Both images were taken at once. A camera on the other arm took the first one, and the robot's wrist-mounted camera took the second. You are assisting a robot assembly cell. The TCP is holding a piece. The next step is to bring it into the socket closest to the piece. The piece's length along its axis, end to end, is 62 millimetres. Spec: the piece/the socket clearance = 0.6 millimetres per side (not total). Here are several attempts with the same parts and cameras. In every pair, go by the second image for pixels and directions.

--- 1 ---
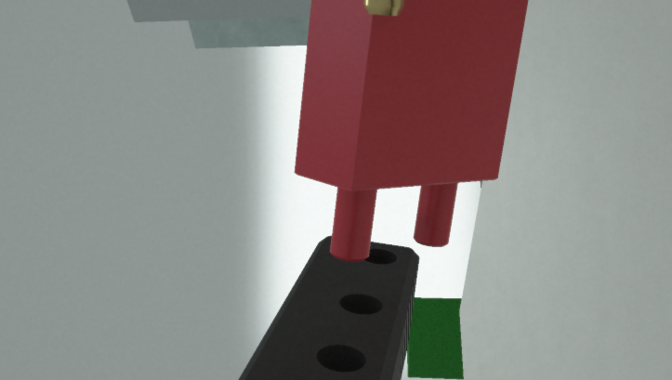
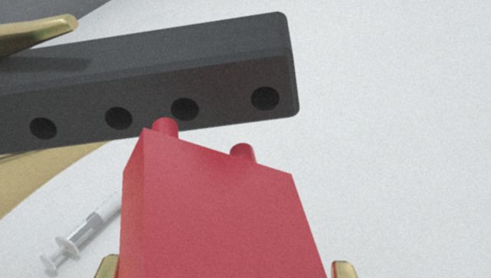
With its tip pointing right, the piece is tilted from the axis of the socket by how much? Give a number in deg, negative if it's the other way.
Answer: -8.1
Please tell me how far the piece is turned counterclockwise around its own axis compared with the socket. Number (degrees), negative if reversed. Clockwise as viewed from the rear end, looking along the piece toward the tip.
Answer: -35.6
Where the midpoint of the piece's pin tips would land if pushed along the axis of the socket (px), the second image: (205, 119)
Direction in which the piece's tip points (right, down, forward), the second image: [-0.11, -0.52, 0.85]

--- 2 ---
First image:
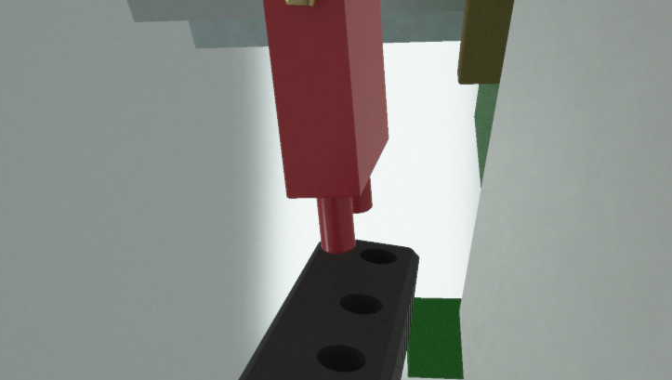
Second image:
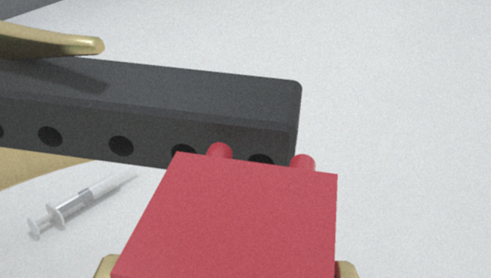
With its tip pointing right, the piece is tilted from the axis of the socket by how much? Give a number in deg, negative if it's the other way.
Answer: 2.4
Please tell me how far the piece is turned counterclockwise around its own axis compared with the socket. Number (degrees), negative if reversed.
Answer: 0.0
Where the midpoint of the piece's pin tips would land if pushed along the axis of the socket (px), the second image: (263, 145)
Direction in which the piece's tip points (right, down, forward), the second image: [0.20, -0.41, 0.89]
